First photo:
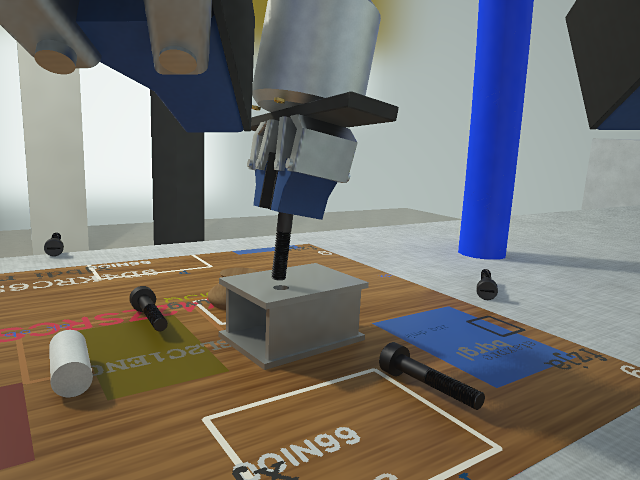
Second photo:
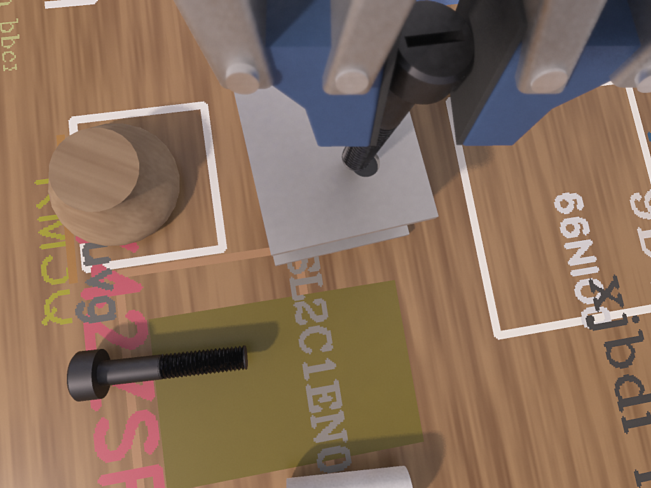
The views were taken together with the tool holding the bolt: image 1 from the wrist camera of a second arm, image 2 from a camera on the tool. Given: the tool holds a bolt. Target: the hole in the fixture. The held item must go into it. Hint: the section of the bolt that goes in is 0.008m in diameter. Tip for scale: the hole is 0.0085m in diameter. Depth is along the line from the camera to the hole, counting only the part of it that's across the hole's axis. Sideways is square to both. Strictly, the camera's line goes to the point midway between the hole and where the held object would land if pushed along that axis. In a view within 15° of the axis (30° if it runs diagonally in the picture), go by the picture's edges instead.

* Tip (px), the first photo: (278, 277)
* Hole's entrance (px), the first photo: (280, 287)
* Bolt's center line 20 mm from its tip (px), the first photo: (282, 242)
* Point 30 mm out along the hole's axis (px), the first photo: (282, 231)
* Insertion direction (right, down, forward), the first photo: [-0.05, 0.98, 0.21]
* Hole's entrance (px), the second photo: (365, 162)
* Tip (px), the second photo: (355, 158)
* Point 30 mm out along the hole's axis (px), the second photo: (387, 118)
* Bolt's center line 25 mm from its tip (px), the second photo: (383, 116)
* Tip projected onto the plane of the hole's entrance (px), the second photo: (353, 163)
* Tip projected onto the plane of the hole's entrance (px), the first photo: (278, 285)

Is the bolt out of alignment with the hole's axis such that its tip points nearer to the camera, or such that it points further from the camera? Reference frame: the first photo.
Further

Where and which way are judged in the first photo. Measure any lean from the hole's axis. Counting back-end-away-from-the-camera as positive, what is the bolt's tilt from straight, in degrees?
-5 degrees

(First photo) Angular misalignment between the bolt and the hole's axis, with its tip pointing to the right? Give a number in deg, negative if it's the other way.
-5

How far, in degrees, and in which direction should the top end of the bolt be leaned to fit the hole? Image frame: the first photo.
5° to the left

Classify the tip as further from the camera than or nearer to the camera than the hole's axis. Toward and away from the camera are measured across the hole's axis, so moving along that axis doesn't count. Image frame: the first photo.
Further

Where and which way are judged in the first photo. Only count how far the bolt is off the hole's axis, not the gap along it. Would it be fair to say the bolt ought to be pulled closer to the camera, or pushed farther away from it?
pulled

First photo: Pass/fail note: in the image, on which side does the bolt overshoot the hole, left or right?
Left

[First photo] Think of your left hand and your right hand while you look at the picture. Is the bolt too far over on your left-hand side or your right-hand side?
It's too far over on the left-hand side.

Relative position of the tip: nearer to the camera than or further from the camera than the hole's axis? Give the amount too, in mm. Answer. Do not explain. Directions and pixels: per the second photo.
1.7 mm nearer

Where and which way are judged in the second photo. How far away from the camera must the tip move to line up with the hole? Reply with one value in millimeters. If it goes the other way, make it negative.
1.7
